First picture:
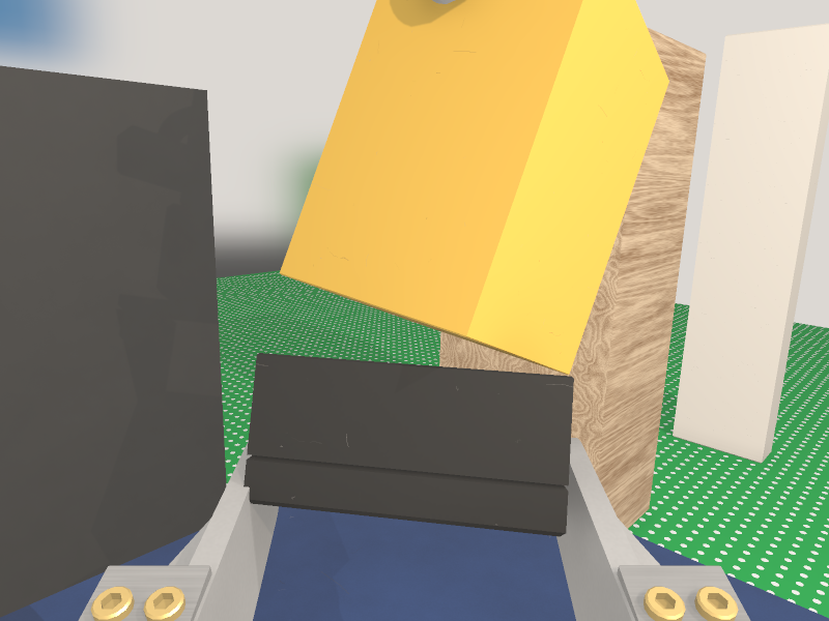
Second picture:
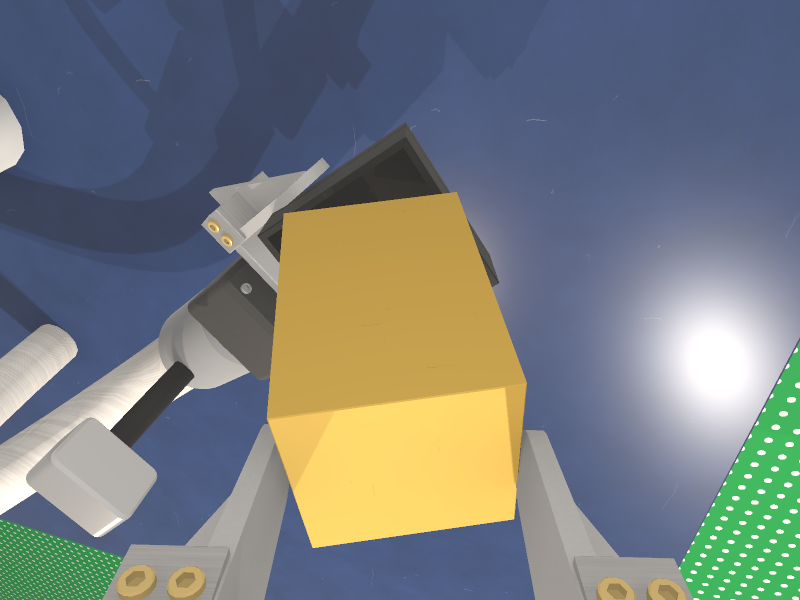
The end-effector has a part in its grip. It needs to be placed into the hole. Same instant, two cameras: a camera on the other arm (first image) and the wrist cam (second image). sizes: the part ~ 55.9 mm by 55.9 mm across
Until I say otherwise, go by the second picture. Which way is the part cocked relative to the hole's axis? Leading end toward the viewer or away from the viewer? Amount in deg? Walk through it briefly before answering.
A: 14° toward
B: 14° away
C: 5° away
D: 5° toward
If it were straight, the part would be seen about 23° from end-on
It's seen about 37° from end-on
Its back end leans 37 - 23 = 14° away from the viewer, so its leading end points toward the viewer
So: A
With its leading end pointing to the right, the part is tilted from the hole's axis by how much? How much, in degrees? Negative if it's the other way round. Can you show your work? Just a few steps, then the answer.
Leading end at x=379, y=271
50 mm back along its center line: x=393, y=375
If it were straight, that would be at x=371, y=342
The difference has a component of 25.8 px to the right
At about 3.56 px/mm, that's 25.8 / 3.56 = 7.2 mm
Its back end leans asin(7.2 / 50) = 8° that way, so its leading end points to the left
So: -8
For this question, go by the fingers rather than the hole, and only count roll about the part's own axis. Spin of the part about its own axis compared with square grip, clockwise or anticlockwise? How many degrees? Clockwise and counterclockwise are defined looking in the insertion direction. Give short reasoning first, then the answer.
Across its leading end, its midline runs from x=300, y=281 to x=457, y=261
Square in the fingers, that would run from x=299, y=275 to x=457, y=266
So it's rolled about 5° anticlockwise
So: Anticlockwise, 5°
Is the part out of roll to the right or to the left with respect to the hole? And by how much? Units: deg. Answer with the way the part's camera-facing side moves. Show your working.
Across its leading end, its midline runs from x=300, y=281 to x=457, y=261
Matched to the hole, that would run from x=315, y=308 to x=447, y=231
So it's rolled about 28° to the right
So: Right, 28°
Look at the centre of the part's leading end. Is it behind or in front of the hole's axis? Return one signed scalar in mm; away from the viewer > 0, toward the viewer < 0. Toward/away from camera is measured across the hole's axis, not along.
0.1
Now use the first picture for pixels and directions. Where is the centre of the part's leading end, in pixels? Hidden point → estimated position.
x=429, y=326
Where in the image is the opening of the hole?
x=426, y=365
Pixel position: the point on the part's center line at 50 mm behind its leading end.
x=493, y=142
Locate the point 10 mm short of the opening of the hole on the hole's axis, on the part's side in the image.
x=429, y=326
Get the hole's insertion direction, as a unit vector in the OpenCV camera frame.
[-0.07, 0.99, -0.09]
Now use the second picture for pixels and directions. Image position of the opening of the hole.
x=380, y=260
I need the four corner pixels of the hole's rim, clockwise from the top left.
x=267, y=238, x=403, y=147, x=490, y=281, x=360, y=355
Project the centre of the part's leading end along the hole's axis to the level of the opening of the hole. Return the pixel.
x=380, y=260
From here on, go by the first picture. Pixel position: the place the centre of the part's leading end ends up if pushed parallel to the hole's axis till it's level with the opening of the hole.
x=426, y=366
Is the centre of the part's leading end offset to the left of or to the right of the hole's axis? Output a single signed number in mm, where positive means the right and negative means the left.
0.1
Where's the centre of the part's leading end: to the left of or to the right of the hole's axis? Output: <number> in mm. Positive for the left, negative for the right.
-0.1
